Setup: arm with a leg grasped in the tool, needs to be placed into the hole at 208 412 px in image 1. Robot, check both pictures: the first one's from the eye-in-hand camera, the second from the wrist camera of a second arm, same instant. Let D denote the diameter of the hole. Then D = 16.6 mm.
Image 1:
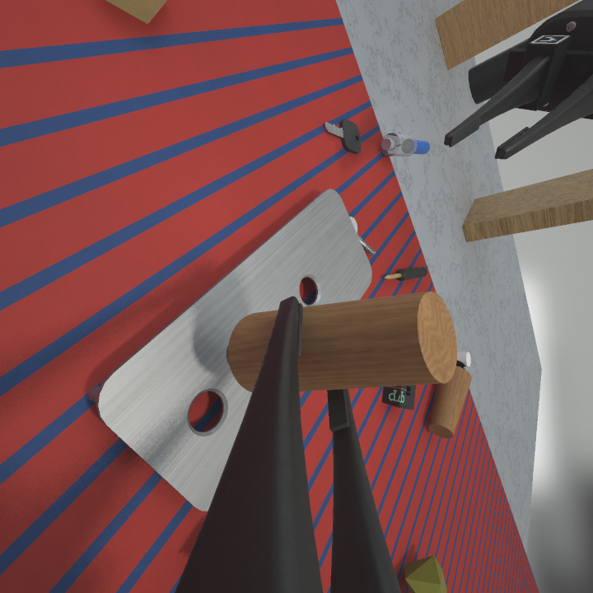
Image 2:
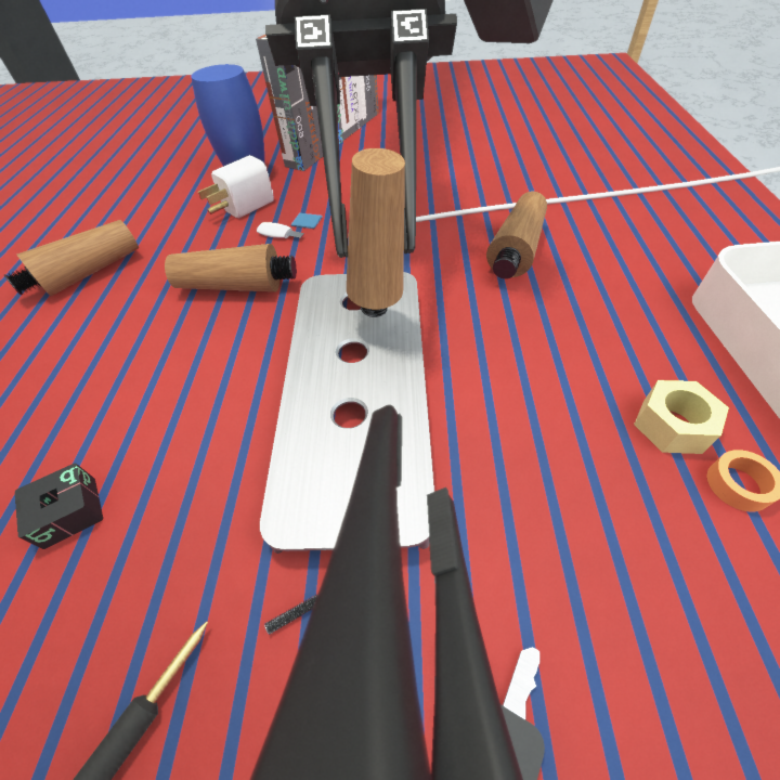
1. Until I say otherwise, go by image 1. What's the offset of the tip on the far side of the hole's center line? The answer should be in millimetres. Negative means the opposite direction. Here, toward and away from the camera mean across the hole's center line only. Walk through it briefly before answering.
Image 1: tip at x=241, y=354, hole at x=208, y=412
Image 2: tip at x=374, y=308, hole at x=355, y=300
Let g be the gap along the axis, d the offset away from image 1's camera, and s the offset downward in image 1
s ≈ -25.4 mm
In image 1 it looks 4.1 mm out along the axis: 0.56 g + 0.82 d + 0.13 s = 4.1
In image 2 it looks -5.8 mm out along the axis: 0.77 g - 0.28 d + 0.57 s = -5.8
Solving: g = 11.7 mm, d = 1.1 mm
=> 1.1

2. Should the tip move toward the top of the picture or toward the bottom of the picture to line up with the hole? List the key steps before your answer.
Tip at x=241, y=354, hole at x=208, y=412
Gap along the axis ≈ 11.5 mm
Pushed straight in, it lands at x=225, y=352
Its miss has a component of 61.4 px toward the top of the picture
Scale that way ≈ 2.42 px/mm
Offset = 61.4 / 2.42 = 25.4 mm
=> down

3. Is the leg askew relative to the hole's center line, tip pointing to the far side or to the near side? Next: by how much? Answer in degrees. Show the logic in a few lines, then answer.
If it were straight, the leg would be seen about 37° from end-on
It's seen about 35° from end-on
Its rear end leans 37 - 35 = 2° to the near side, so its tip points to the far side
=> far side, 2°

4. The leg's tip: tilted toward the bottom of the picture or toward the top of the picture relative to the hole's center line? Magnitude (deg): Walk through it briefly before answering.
Tip at x=241, y=354
50 mm back along its center line: x=333, y=345
If it were straight, that would be at x=337, y=361
The difference has a component of 14.4 px toward the top of the picture
At about 3.19 px/mm, that's 14.4 / 3.19 = 4.5 mm
Its rear end leans asin(4.5 / 50) = 5° that way, so its tip points toward the bottom of the picture
=> down, 5°
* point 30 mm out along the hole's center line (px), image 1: x=253, y=426
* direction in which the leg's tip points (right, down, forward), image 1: [-0.70, 0.18, 0.69]
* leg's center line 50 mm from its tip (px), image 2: x=376, y=230
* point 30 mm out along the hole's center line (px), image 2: x=349, y=258
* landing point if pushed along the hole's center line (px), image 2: x=375, y=323
